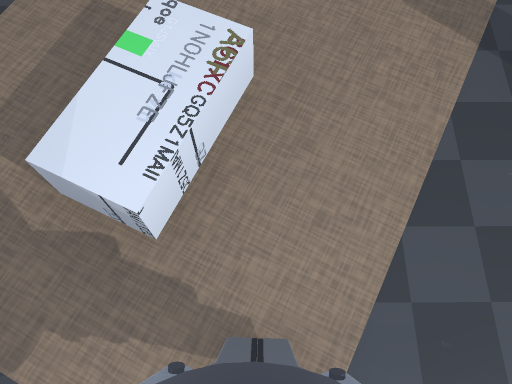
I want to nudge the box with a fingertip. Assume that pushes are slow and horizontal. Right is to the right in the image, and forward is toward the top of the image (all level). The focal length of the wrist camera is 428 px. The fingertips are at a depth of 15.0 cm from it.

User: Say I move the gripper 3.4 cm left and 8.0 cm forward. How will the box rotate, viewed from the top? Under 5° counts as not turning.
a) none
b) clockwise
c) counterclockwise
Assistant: b

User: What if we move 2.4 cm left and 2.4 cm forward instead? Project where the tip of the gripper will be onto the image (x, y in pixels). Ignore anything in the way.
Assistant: [193, 285]
